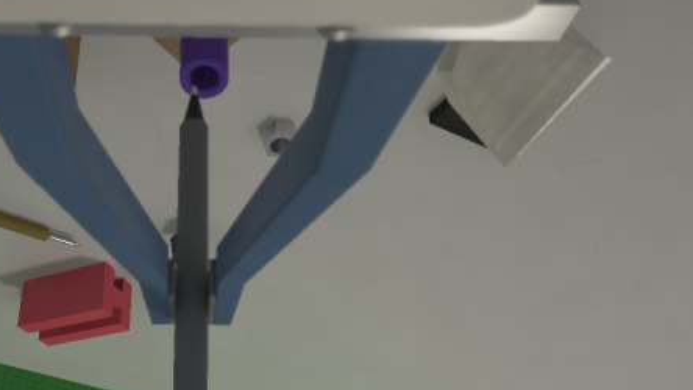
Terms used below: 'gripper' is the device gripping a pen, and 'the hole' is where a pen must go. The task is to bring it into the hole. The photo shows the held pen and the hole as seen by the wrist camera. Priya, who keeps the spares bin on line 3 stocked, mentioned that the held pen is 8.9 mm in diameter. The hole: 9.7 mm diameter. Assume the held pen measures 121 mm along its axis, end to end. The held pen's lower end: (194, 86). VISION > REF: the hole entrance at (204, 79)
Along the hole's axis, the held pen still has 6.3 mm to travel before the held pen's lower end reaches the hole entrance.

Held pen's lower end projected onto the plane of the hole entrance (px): (194, 72)

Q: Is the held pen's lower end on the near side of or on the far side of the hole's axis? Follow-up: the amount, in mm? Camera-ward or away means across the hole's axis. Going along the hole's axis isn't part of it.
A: Near side, 3.0 mm

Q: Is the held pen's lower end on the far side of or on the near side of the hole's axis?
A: Near side

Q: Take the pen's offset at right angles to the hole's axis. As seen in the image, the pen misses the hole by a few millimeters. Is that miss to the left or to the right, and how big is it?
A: To the left, 3.0 mm
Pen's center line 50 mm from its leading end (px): (192, 218)
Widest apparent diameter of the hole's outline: 30 px
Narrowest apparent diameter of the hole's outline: 24 px
